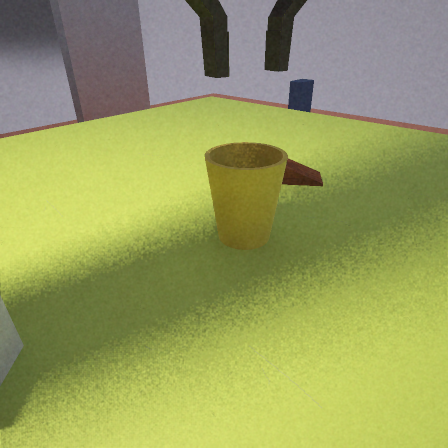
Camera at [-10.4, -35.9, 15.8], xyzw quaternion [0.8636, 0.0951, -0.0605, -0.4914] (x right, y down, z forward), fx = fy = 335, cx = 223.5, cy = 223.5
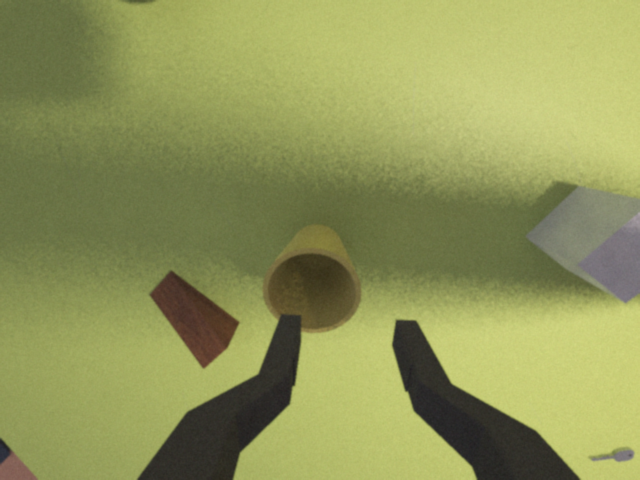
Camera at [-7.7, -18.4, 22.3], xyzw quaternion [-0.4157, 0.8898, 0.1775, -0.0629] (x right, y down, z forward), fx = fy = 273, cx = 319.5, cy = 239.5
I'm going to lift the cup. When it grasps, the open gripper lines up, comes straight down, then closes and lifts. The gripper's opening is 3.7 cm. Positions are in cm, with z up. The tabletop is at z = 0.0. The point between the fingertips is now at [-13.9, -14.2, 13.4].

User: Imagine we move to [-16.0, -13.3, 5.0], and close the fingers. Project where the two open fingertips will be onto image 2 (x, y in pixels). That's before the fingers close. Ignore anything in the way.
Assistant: [323, 275] and [374, 277]

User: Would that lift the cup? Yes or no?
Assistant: Yes
